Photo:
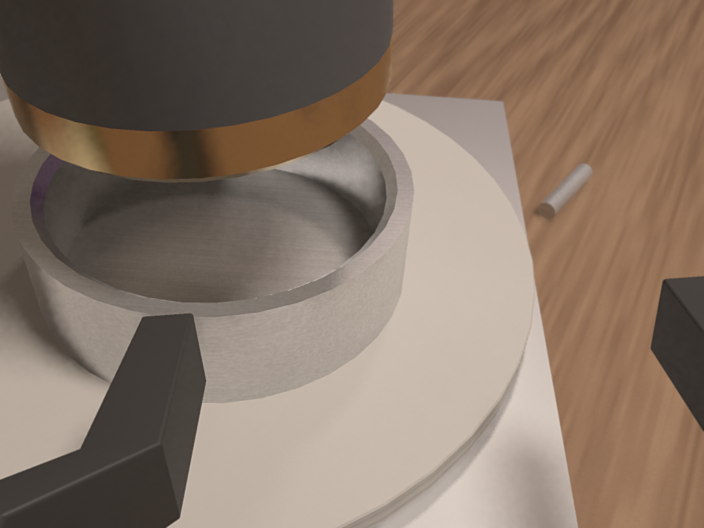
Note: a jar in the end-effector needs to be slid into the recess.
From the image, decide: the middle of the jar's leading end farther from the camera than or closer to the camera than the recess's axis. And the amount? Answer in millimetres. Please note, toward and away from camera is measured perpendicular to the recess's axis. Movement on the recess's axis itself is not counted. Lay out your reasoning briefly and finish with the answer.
Leading end at (208, 82), recess at (219, 176)
Gap along the axis ≈ 22.8 mm
Pushed straight in, it lands at (218, 189)
Its miss has a component of 12.2 px closer to the camera
Scale that way ≈ 3.01 px/mm
Offset = 12.2 / 3.01 = 4.1 mm
Final answer: 4.1 mm closer
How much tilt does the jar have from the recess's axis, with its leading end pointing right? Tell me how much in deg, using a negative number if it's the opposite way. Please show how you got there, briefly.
Leading end at (208, 82)
10 mm back along its center line: (200, 26)
If it were straight, that would be at (203, 26)
The difference has a component of 3.5 px left
At about 6.2 px/mm, that's 3.5 / 6.2 = 0.6 mm
Its rear end leans asin(0.6 / 10) = 3° that way, so its leading end points right
Final answer: 3
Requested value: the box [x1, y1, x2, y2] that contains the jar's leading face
[30, 11, 378, 181]
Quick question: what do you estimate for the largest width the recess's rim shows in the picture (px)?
346
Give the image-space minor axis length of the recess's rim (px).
200
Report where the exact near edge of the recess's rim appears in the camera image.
(229, 292)
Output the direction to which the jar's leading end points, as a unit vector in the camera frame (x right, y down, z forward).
[0.01, 0.74, 0.67]
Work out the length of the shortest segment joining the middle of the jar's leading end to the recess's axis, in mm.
4.1
